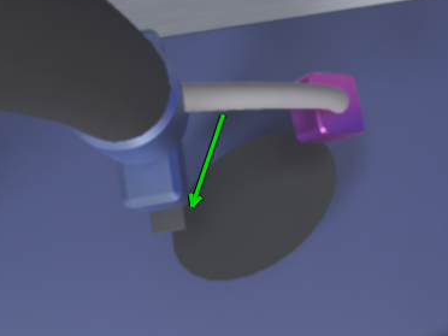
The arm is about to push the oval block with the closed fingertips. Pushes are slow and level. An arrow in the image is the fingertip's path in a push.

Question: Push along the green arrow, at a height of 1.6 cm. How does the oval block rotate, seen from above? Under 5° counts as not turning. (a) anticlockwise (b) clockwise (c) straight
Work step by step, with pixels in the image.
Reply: The push goes from [222, 115] to [192, 205].
In the image, it goes mostly down.
The center of mass is at [254, 206].
The push's line passes left of the center of mass.
Pushing down, left of the center of mass, turns it counterclockwise.
Answer: a
